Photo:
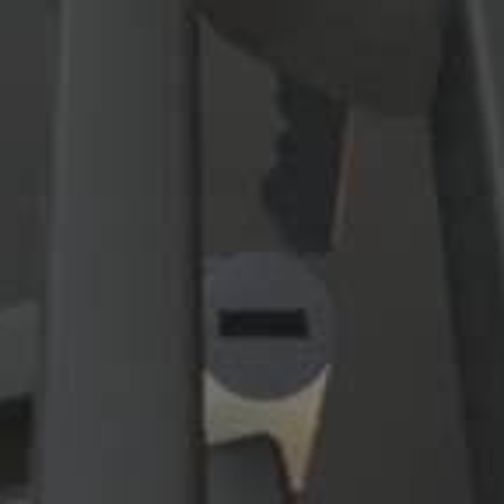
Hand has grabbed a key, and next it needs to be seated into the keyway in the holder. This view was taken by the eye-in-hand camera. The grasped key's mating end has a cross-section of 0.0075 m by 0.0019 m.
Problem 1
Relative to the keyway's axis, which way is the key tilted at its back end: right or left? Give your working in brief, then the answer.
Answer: Leading end at [296, 239]
30 mm back along its center line: [310, 78]
If it were straight, that would be at [324, 76]
The difference has a component of 13.9 px left
At about 12.65 px/mm, that's 13.9 / 12.65 = 1.1 mm
Its back end leans asin(1.1 / 30) = 2° that way, so its leading end points right
=> Left
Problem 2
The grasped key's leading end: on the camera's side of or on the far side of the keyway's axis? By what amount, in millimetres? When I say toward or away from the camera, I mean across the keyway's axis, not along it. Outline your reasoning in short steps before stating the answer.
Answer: Leading end at [296, 239], keyway at [262, 324]
Gap along the axis ≈ 5.5 mm
Pushed straight in, it lands at [291, 264]
Its miss has a component of 64.6 px away from the camera
Scale that way ≈ 10.78 px/mm
Offset = 64.6 / 10.78 = 6.0 mm
=> Far side, 6.0 mm
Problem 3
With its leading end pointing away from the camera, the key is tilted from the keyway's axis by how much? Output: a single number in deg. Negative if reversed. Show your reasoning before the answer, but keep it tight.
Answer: If it were straight, the key would be seen about 24° from end-on
It's seen about 24° from end-on
Its back end leans 24 - 24 = 0°
=> 0
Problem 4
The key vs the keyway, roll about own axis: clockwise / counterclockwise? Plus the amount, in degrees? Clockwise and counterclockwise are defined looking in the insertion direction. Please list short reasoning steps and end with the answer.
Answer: Across its leading end, its midline runs from [285, 233] to [307, 244]
Matched to the keyway, that would run from [284, 239] to [308, 238]
So it's rolled about 29° clockwise
=> Clockwise, 29°
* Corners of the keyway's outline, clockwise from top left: [218, 309], [306, 310], [308, 338], [218, 338]
